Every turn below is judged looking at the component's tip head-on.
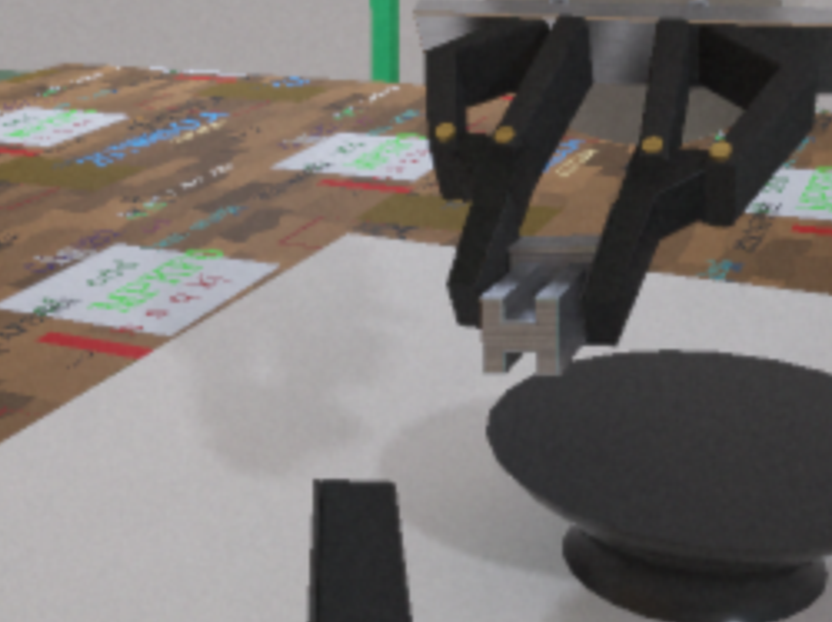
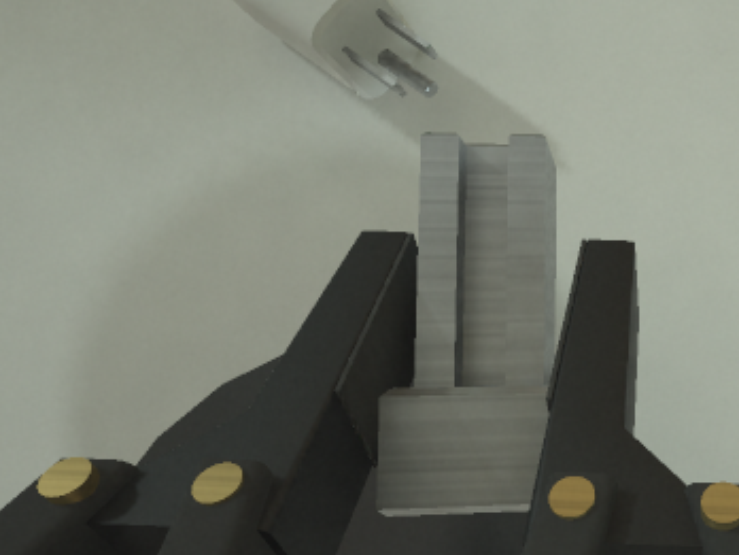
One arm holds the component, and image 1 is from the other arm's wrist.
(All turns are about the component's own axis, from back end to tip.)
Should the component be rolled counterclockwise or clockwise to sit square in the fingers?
Clockwise

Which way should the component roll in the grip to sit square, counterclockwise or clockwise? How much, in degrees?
6° clockwise
